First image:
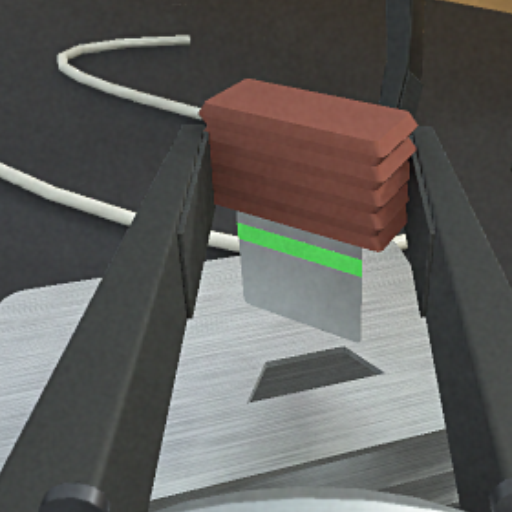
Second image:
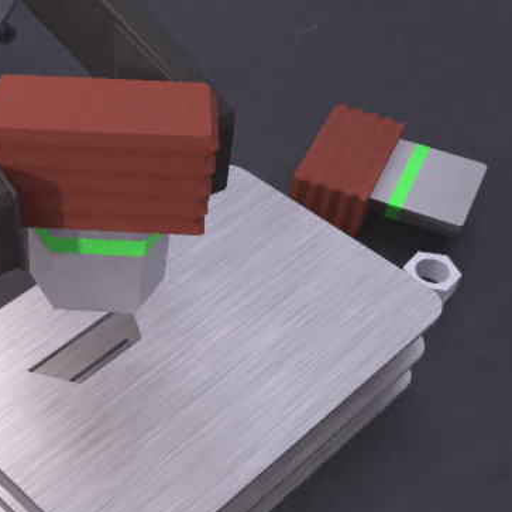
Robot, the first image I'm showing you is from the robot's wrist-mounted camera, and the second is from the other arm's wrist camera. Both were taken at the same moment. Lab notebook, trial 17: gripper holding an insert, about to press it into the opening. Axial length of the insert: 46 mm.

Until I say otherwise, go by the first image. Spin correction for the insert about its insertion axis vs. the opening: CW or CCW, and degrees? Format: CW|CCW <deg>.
CCW 45

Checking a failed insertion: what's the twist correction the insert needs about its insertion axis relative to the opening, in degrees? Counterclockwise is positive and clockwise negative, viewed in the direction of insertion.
45°
